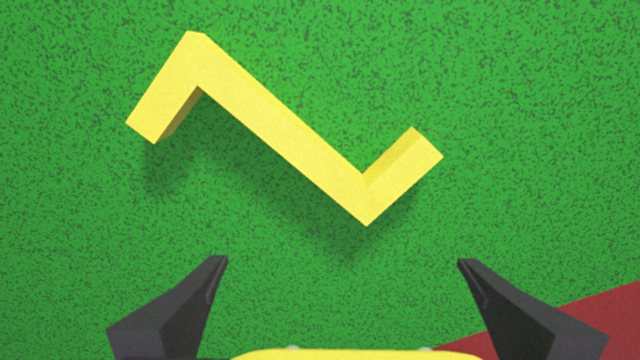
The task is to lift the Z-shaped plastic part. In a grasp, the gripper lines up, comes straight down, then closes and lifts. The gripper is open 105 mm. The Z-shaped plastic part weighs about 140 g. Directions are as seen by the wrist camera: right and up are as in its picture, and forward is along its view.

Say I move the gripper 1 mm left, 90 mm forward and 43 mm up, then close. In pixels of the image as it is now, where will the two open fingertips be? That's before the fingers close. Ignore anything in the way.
(262, 170) and (403, 172)

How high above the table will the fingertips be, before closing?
10 mm

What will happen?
A finger hits the Z-shaped plastic part on the way in.
